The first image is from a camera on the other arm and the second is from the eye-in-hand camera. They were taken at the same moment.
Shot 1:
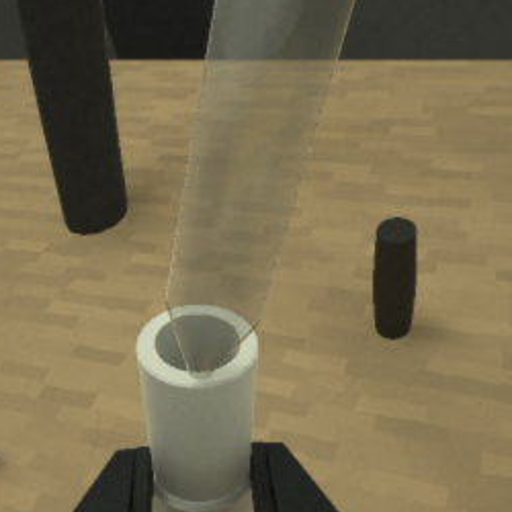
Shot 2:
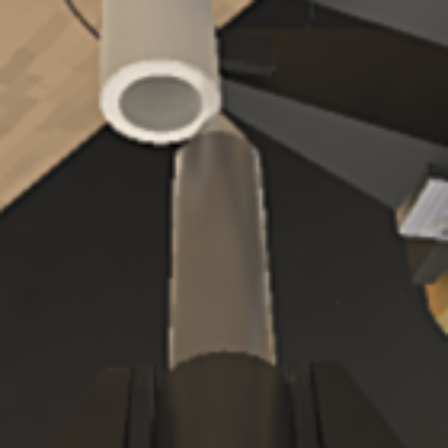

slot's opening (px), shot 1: [198, 341]
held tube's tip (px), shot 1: [198, 372]
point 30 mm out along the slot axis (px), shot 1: [191, 139]
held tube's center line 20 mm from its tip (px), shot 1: [229, 238]
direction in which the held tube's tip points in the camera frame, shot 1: [-0.24, 0.75, 0.61]
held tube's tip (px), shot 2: [216, 120]
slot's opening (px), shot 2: [161, 104]
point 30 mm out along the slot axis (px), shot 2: [167, 274]
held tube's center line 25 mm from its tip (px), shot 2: [219, 234]
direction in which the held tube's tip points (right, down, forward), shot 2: [-0.10, -0.67, 0.73]
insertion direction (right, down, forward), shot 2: [-0.13, -0.81, 0.57]
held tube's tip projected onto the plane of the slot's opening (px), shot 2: [216, 110]
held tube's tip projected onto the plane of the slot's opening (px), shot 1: [199, 383]

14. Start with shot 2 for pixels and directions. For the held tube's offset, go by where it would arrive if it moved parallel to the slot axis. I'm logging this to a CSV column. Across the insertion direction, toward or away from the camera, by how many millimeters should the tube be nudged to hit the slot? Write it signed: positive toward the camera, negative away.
1.8

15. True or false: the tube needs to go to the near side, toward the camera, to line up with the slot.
True

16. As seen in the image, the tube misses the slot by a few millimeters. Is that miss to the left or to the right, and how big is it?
To the right, 8.1 mm

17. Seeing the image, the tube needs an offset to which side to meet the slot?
The left

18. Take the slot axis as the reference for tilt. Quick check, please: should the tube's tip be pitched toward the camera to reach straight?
Yes

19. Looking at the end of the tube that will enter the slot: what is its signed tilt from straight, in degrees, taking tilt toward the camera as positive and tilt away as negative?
-12°

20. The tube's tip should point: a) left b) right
a

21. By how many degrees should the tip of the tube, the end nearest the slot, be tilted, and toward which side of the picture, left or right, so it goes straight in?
2° to the left

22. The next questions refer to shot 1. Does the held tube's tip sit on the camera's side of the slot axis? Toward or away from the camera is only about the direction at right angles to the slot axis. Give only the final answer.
yes

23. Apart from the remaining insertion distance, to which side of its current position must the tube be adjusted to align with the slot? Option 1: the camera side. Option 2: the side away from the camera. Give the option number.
2
